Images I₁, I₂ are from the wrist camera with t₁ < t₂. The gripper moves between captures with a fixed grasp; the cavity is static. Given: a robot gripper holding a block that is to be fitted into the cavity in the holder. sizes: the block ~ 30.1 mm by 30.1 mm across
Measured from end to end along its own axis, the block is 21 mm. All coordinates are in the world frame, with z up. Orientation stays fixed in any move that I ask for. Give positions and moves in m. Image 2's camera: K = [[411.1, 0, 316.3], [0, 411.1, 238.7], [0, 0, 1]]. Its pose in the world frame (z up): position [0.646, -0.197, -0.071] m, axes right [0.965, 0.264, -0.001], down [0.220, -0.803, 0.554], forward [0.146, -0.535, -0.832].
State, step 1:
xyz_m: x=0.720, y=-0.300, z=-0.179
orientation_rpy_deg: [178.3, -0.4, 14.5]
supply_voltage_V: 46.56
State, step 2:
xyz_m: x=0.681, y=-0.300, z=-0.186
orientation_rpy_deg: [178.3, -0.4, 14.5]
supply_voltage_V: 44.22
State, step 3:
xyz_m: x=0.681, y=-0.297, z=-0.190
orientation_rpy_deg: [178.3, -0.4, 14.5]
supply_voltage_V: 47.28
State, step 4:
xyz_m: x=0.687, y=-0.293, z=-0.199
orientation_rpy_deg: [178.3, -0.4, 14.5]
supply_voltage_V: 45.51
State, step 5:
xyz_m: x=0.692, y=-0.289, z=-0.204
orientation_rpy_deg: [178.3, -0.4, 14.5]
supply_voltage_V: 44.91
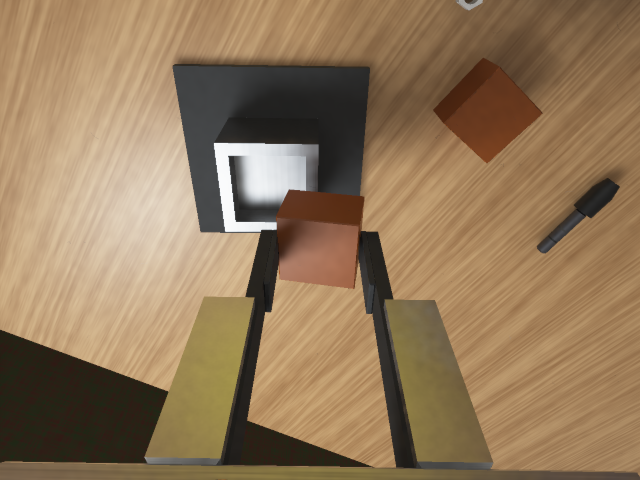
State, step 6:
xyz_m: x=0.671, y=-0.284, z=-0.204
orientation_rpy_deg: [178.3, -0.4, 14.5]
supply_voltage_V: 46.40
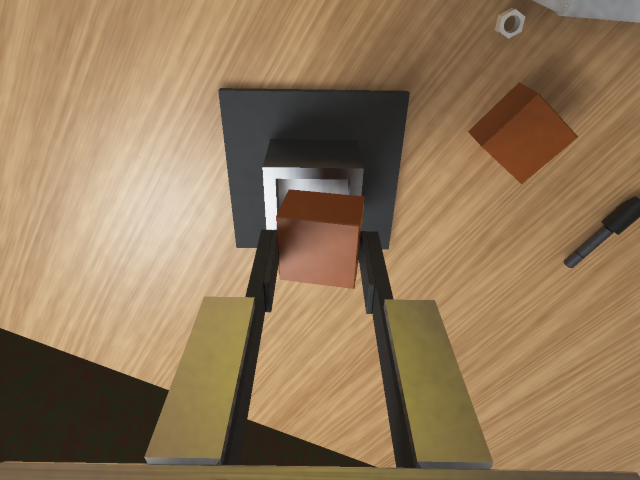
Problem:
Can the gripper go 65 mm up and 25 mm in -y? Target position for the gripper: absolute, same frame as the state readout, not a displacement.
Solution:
x=0.671, y=-0.309, z=-0.139
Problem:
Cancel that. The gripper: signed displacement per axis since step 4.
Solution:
x=-0.016, y=0.009, z=-0.005
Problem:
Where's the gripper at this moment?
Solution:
x=0.671, y=-0.284, z=-0.204
